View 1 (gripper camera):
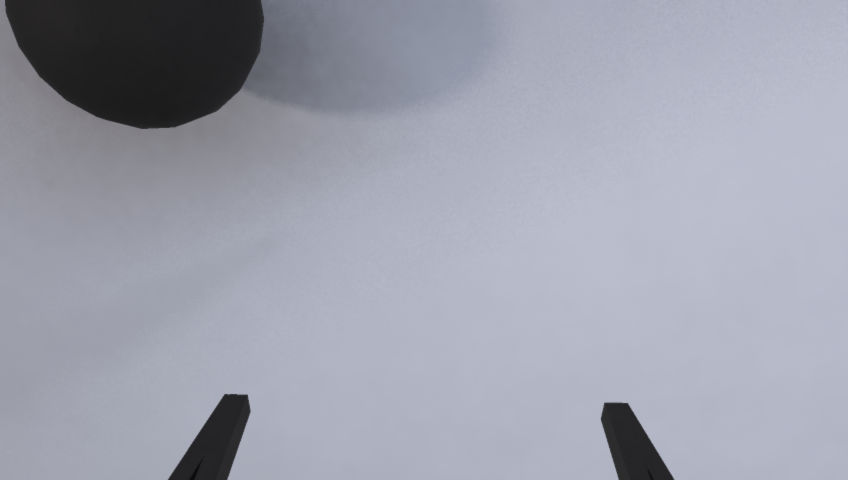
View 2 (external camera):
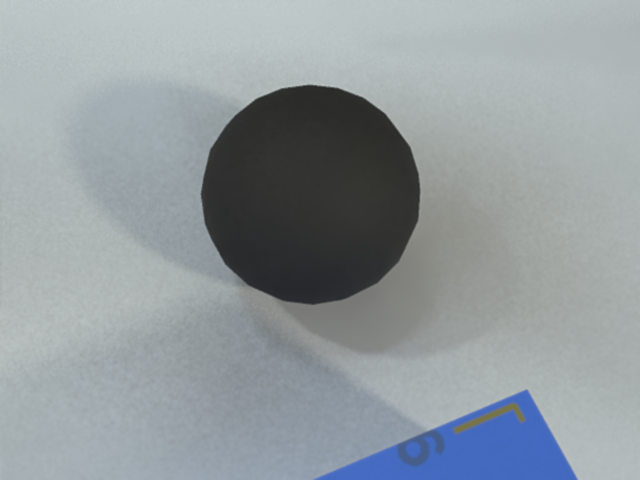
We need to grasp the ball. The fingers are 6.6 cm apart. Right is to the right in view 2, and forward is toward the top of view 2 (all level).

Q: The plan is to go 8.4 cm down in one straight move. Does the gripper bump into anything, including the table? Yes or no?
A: No
